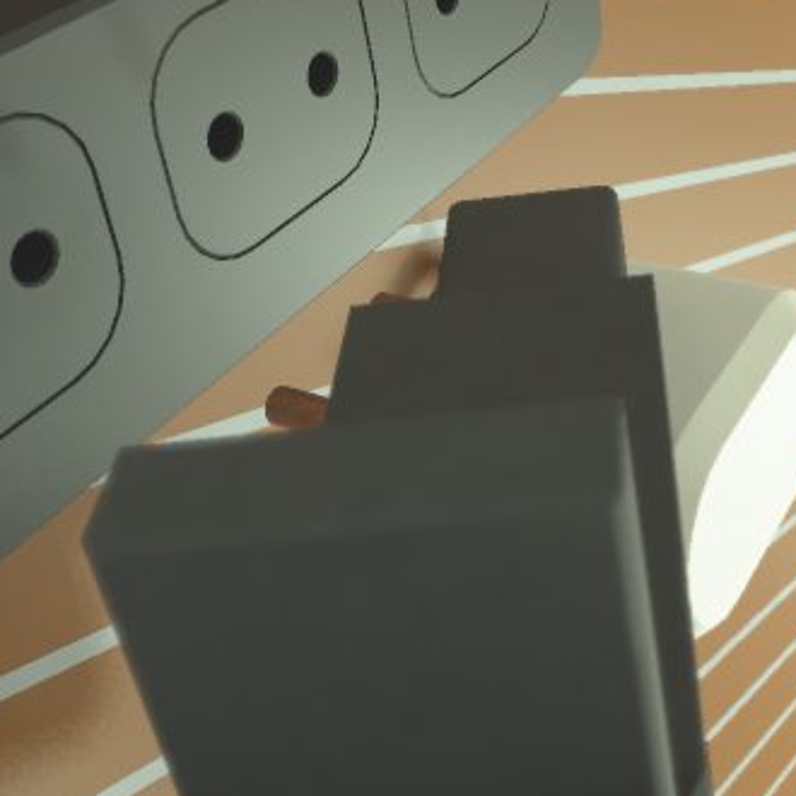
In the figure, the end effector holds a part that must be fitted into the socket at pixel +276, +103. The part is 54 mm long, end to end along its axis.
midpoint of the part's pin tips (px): (327, 354)
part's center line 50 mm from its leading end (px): (732, 457)
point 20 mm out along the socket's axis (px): (406, 122)
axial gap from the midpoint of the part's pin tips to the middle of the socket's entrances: 19 mm
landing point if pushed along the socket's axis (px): (205, 323)
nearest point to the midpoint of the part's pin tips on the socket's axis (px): (398, 121)
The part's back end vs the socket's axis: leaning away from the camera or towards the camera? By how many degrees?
0 degrees
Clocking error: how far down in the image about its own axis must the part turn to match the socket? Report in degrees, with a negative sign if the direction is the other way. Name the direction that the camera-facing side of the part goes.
-2
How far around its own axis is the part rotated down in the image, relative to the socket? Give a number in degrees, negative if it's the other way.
+2
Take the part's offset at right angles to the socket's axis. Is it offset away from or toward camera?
Toward
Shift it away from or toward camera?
Away
